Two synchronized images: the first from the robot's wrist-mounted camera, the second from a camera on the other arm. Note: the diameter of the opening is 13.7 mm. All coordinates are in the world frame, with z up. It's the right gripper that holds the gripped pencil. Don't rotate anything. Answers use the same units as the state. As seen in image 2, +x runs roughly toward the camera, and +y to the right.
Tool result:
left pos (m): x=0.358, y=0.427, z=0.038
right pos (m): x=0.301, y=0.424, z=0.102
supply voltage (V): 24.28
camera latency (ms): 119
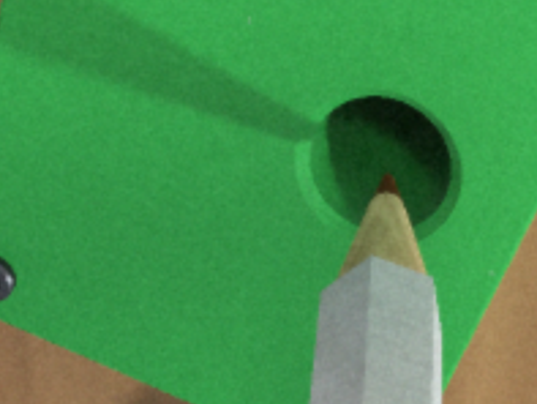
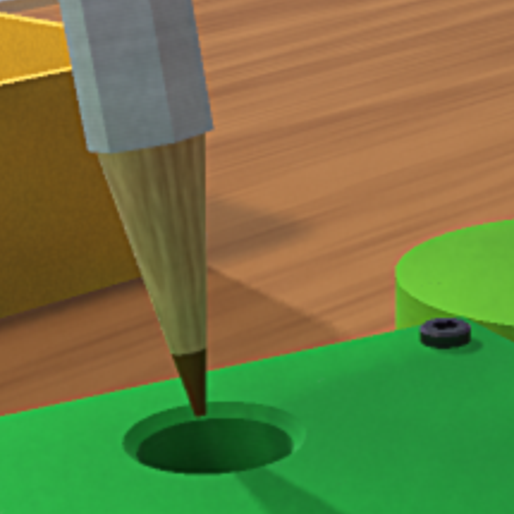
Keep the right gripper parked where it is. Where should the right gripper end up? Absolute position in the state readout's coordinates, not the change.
x=0.301, y=0.424, z=0.102

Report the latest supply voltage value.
24.28 V

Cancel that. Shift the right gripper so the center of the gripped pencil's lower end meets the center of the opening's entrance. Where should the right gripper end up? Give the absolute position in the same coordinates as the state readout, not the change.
x=0.302, y=0.425, z=0.100
